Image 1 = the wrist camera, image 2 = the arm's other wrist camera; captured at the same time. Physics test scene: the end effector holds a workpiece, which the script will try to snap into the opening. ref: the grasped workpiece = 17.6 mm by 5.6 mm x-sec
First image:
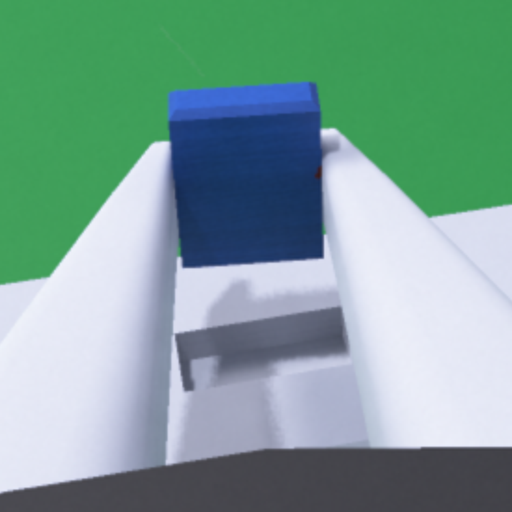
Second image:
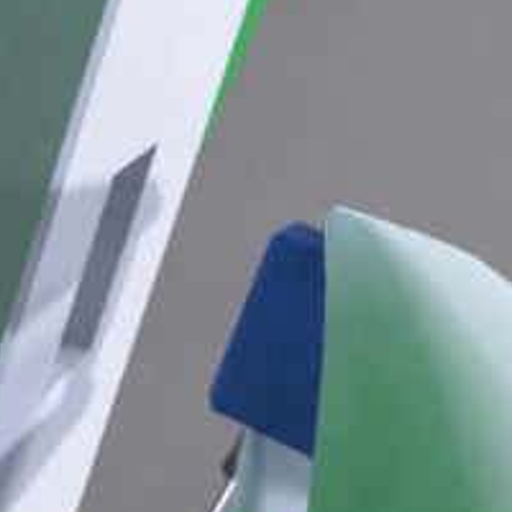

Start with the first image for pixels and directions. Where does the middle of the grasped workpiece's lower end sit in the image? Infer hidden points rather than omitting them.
(252, 253)
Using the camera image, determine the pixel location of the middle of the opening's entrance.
(265, 347)
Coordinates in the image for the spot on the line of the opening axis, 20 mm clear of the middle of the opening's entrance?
(256, 226)
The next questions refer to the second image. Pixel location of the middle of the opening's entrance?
(101, 267)
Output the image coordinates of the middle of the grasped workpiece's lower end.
(246, 310)
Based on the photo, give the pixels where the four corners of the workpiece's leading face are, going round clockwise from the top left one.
(271, 236), (283, 228), (222, 381), (209, 392)
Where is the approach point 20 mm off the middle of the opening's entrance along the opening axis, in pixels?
(304, 359)
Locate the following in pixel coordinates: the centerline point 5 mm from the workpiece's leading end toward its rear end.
(296, 334)
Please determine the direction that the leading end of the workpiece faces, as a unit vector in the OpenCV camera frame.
[-0.90, -0.40, 0.16]
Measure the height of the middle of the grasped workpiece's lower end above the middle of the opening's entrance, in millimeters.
13 mm
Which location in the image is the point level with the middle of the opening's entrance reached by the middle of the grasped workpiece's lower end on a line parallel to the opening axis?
(116, 252)
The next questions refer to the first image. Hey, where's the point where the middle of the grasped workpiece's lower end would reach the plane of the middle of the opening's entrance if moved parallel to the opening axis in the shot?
(258, 330)
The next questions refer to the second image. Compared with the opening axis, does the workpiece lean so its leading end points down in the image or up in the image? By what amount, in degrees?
Up, 1.1 degrees
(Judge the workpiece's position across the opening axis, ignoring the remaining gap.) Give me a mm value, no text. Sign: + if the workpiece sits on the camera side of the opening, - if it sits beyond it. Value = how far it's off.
-3
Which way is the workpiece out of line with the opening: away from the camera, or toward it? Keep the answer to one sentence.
It is out of line away from the camera.
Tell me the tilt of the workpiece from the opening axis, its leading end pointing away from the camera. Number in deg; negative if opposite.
1.0
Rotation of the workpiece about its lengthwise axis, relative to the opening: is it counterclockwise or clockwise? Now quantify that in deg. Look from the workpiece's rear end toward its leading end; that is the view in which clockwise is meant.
Clockwise, 6.6 degrees
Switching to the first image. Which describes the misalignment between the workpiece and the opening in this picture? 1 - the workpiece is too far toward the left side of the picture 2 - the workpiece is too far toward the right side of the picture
1
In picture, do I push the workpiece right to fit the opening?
Yes
